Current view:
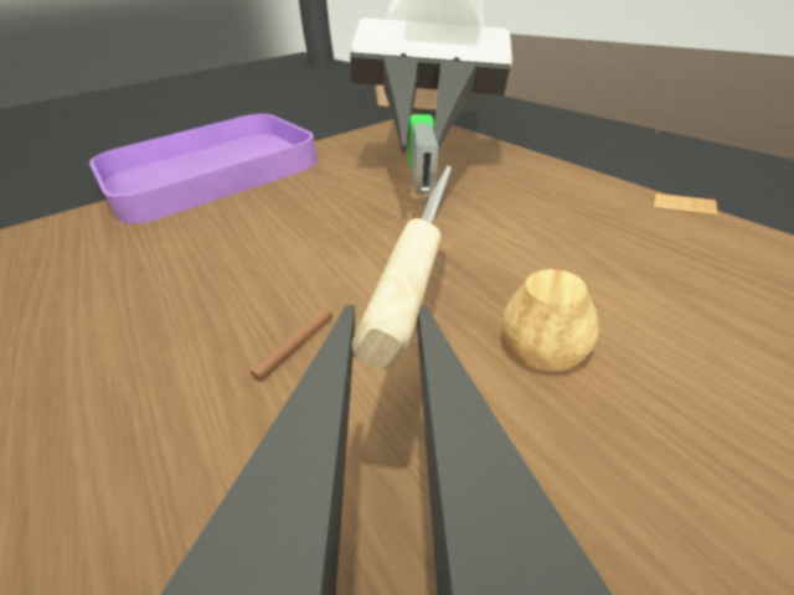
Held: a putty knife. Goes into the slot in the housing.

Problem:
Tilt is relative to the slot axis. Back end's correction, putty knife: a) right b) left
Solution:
a
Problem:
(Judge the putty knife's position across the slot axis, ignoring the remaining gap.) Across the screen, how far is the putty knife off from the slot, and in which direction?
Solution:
7.3 mm to the right
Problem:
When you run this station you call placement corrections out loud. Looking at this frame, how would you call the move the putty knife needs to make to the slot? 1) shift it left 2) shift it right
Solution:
1
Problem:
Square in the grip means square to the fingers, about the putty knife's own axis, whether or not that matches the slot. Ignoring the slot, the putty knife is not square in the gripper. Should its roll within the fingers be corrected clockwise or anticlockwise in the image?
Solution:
Anticlockwise
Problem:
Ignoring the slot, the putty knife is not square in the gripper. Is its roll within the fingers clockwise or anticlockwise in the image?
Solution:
Clockwise
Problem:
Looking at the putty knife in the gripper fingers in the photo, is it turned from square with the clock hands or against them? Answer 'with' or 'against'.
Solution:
with
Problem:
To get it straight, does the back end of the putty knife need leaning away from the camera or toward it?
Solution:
Away from the camera
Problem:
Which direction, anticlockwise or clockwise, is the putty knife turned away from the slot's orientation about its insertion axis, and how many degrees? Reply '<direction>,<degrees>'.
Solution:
clockwise,24.3
